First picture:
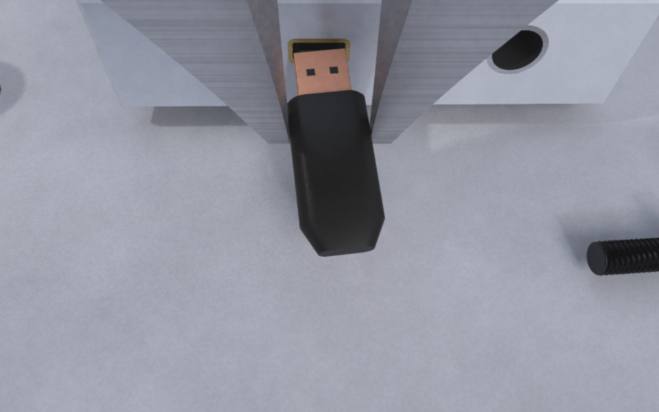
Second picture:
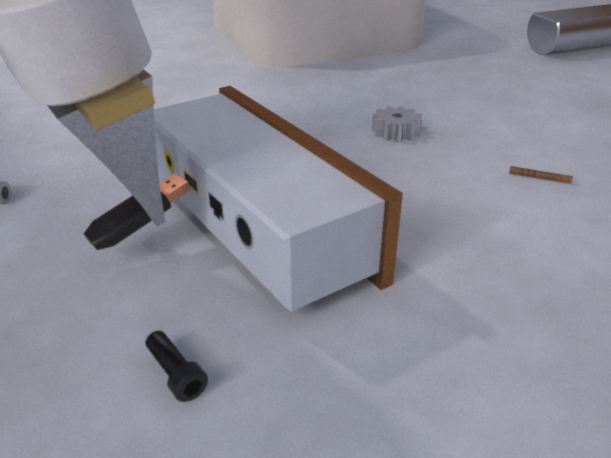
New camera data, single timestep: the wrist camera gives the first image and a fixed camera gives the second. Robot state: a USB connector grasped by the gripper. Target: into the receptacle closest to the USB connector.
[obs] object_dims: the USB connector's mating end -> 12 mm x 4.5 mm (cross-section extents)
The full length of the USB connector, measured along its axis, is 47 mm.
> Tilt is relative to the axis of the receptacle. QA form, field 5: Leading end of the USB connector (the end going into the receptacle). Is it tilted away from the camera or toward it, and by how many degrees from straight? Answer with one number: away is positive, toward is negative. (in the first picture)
-15°
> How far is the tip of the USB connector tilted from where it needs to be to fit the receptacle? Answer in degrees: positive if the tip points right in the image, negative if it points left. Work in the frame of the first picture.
-5°
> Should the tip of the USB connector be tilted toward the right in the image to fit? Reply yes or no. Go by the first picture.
yes
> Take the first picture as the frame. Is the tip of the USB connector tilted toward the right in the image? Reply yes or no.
no
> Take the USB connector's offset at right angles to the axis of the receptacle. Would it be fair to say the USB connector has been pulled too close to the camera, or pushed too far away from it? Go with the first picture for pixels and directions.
pulled
